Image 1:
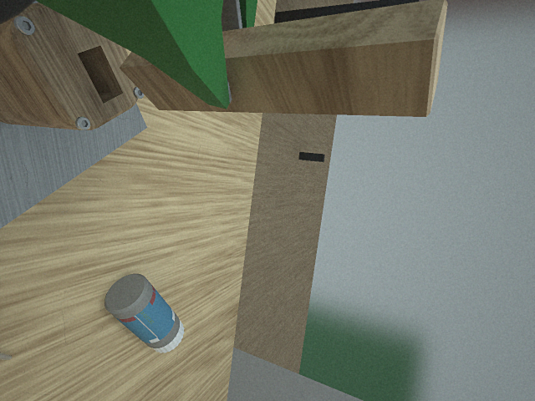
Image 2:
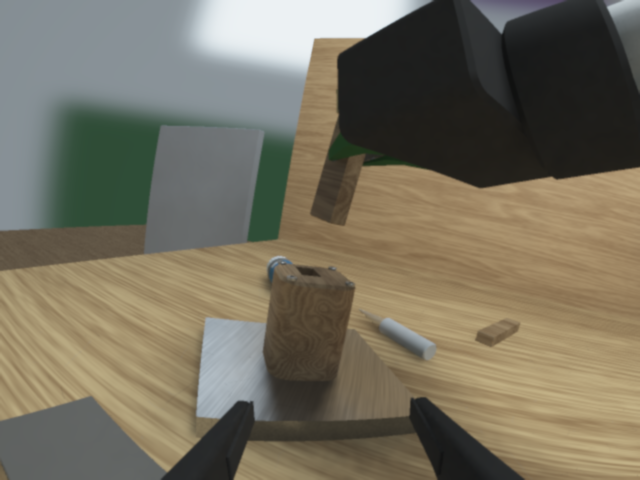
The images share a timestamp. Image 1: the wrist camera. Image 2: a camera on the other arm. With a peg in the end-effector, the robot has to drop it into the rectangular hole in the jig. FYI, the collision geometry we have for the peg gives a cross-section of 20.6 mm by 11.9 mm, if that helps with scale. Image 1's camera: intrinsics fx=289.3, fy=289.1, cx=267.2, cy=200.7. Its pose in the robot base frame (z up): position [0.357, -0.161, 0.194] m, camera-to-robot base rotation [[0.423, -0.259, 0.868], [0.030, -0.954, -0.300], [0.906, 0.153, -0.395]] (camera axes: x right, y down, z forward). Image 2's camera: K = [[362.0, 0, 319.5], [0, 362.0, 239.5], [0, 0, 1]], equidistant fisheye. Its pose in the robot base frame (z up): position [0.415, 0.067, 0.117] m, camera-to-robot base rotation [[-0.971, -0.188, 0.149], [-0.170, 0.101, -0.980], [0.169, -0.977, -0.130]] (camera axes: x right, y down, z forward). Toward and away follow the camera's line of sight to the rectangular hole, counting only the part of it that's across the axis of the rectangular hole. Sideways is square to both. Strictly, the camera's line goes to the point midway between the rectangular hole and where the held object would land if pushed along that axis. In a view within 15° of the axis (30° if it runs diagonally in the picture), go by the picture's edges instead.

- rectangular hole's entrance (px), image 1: (102, 75)
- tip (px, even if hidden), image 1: (147, 79)
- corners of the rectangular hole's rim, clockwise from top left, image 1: (77, 53), (100, 45), (123, 93), (103, 103)
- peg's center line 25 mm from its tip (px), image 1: (194, 76)
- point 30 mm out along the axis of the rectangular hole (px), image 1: (152, 73)
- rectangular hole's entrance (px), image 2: (307, 271)
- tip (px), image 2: (326, 220)
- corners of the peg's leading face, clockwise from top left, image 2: (311, 215), (323, 218), (342, 226), (329, 223)
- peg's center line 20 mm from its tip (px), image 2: (335, 189)
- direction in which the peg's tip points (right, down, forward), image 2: [-0.27, 0.95, 0.16]
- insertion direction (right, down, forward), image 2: [-0.17, 0.98, 0.13]
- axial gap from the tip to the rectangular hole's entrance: 32.9 mm
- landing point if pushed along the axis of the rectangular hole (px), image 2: (317, 272)
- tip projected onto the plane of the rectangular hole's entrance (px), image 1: (90, 80)
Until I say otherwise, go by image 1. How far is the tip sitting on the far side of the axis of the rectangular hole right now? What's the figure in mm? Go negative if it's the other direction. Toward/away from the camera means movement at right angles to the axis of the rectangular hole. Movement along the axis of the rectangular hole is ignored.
-6.0
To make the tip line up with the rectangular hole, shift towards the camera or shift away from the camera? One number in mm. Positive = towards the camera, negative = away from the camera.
-6.0
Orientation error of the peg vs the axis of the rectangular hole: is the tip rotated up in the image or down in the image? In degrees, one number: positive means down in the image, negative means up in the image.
1.3
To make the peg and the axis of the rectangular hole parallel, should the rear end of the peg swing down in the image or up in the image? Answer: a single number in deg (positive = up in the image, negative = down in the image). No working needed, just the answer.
-1.3
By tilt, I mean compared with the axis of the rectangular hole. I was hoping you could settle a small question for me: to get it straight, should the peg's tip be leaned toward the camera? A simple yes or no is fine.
Yes
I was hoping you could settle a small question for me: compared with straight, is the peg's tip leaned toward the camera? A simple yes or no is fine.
No
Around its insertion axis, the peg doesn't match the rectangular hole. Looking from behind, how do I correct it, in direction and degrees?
Clockwise by 23.2°
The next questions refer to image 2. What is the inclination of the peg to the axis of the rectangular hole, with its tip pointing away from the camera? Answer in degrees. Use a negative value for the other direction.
1.5
